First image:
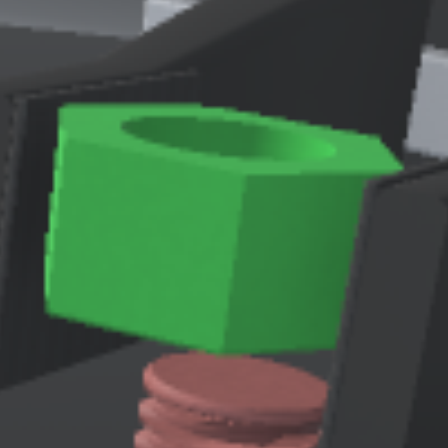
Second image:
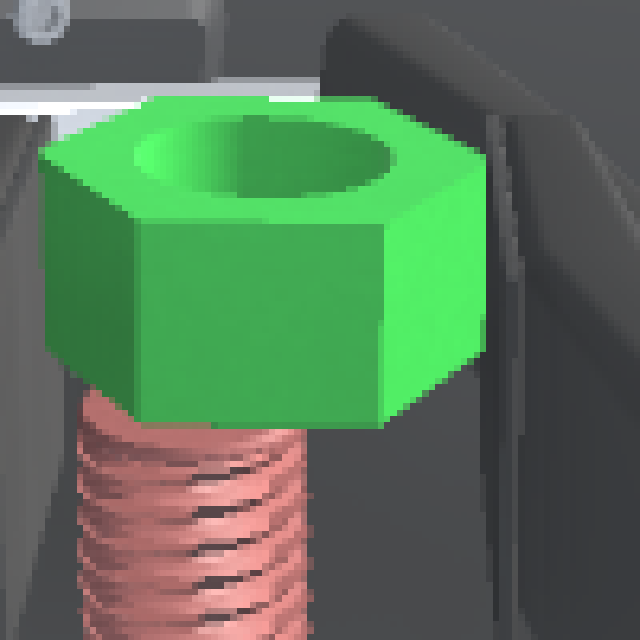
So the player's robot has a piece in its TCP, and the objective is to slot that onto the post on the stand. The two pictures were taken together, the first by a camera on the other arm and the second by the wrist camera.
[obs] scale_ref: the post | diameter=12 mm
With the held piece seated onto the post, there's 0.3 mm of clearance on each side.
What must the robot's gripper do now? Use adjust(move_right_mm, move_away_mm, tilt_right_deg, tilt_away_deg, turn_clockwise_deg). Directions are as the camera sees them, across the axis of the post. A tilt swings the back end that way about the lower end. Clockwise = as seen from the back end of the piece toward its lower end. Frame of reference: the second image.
adjust(-3.5, 1.4, -2, 0, 0)
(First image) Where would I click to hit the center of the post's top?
[242, 380]
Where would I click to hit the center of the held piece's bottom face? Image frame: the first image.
[205, 308]
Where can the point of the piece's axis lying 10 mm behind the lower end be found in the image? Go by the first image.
[227, 141]
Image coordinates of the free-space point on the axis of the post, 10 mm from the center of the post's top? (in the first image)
[269, 214]
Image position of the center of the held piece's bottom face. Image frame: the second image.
[261, 351]
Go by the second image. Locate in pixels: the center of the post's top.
[190, 402]
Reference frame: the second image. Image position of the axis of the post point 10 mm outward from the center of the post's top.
[186, 215]
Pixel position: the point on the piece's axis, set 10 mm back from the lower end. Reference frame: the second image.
[264, 159]
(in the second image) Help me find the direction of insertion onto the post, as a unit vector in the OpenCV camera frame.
[0.00, 0.95, 0.30]
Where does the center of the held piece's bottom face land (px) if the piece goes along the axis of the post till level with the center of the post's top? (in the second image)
[261, 412]
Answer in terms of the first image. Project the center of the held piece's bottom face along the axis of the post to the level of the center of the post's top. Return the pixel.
[197, 361]
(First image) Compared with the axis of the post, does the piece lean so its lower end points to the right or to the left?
Right
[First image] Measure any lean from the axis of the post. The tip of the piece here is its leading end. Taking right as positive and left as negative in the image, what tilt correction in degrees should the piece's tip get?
-2°
